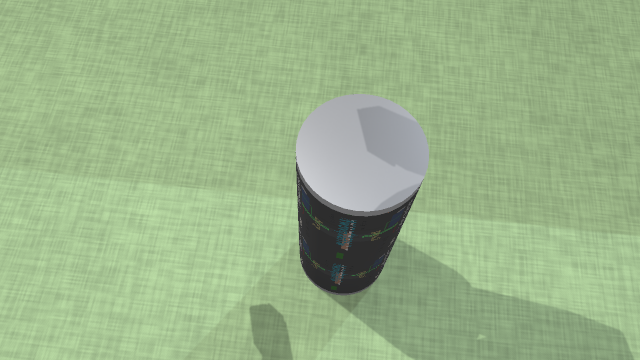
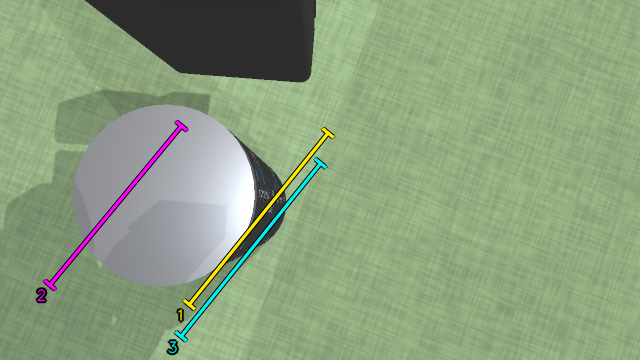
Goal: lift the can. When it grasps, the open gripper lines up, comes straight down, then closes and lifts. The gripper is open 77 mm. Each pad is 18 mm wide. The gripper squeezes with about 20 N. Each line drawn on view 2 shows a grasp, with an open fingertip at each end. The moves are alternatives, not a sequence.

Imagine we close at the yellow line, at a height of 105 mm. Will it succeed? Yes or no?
No

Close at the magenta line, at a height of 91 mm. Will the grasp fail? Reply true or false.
true
